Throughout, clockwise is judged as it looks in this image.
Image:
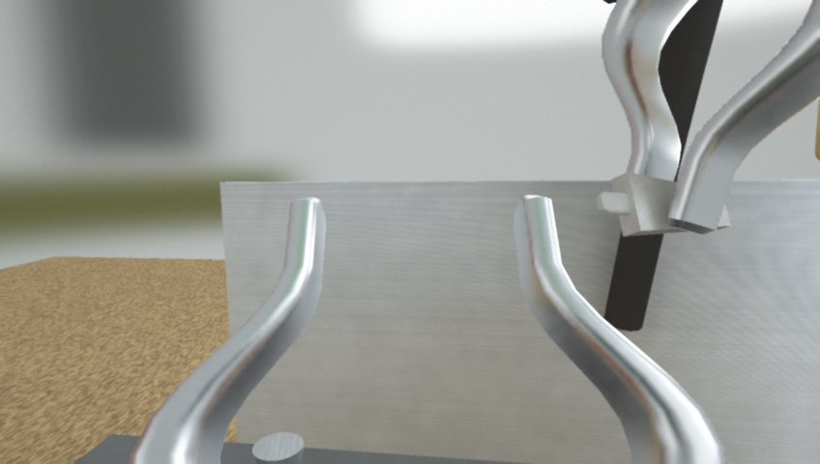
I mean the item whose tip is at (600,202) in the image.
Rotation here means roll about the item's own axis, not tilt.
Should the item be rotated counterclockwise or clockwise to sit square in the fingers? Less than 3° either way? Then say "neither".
Clockwise
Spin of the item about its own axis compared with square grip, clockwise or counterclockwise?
Counterclockwise
